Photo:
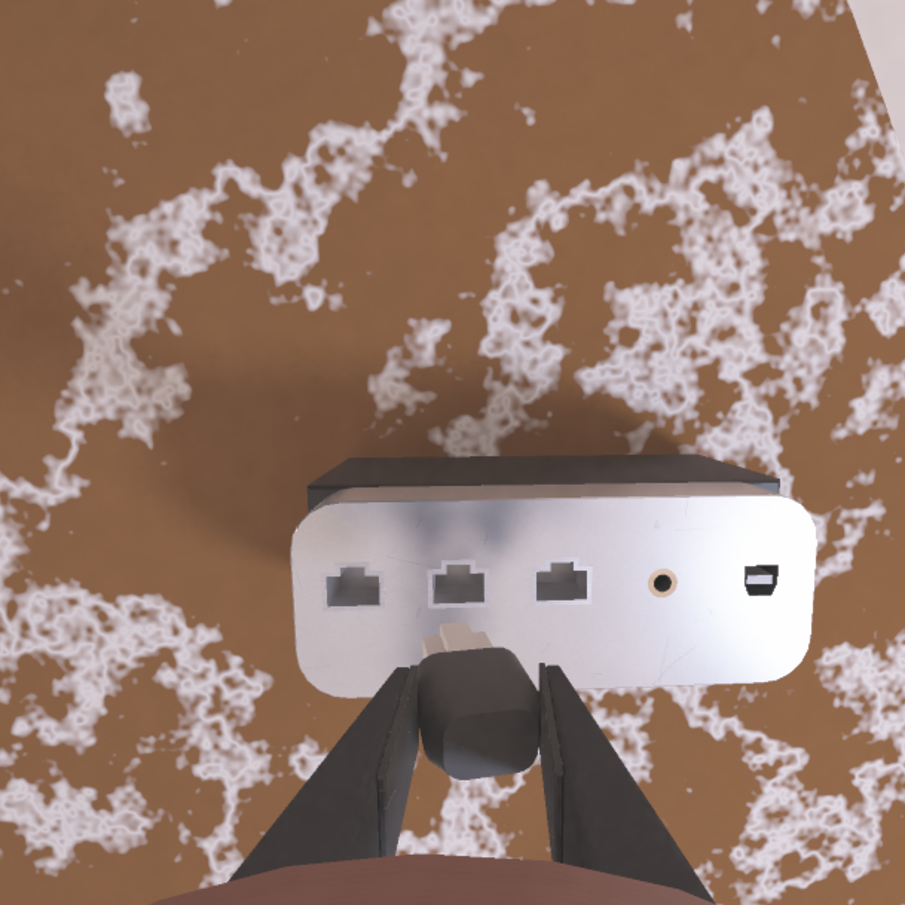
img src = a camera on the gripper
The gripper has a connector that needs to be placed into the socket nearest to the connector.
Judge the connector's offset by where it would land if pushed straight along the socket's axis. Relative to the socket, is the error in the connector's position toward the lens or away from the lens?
Away from the lens
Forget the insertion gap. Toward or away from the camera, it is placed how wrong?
Too far away from the camera
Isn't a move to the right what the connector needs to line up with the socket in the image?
Yes
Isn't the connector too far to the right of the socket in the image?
No
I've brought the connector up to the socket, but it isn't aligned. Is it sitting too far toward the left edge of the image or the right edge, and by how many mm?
The left edge, 0.7 mm
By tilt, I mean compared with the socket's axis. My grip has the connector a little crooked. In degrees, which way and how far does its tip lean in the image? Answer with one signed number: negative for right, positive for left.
9°
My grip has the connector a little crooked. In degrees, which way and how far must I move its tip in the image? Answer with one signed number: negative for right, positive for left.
-9°
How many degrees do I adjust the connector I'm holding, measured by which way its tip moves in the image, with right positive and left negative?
9°
